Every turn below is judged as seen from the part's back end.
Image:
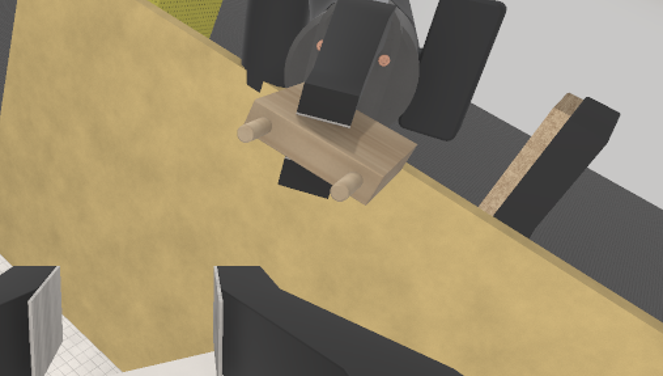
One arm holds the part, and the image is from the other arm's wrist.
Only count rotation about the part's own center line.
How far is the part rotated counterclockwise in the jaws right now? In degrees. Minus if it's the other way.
12
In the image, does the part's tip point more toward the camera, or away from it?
Toward
